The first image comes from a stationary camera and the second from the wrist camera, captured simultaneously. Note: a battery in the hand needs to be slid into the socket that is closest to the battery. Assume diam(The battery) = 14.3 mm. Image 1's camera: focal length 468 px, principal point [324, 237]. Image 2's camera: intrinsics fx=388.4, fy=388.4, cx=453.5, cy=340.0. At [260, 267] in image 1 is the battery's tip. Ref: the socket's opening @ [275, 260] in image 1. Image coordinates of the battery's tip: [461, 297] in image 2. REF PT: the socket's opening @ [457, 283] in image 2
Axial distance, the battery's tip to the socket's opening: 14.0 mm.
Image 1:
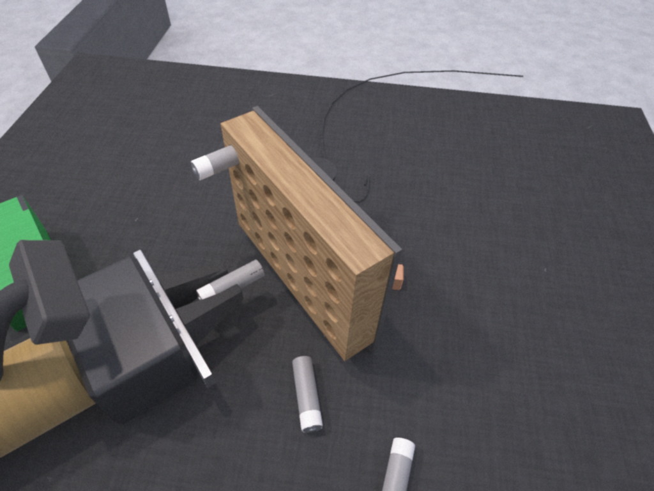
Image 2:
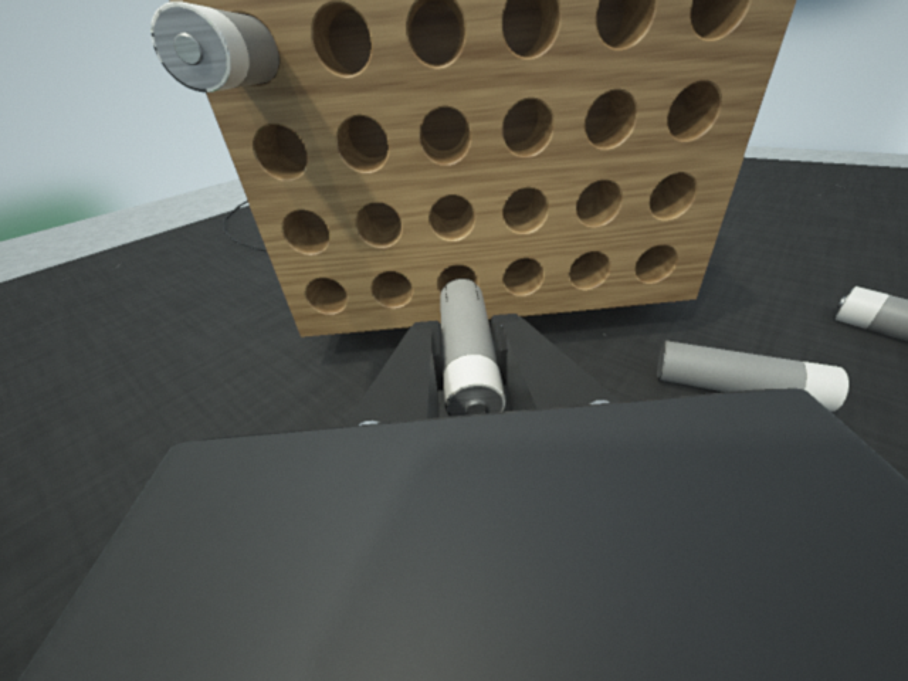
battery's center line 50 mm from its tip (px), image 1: [200, 299]
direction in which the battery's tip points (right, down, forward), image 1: [0.82, -0.44, 0.38]
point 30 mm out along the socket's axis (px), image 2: [463, 330]
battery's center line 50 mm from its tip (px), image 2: [475, 406]
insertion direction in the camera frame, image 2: [-0.05, -0.59, 0.80]
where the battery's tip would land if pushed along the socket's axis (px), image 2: [458, 278]
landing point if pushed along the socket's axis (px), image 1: [275, 259]
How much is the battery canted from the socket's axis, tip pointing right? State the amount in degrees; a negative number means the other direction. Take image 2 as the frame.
0
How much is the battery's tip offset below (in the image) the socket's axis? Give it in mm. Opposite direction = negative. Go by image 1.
-0.7
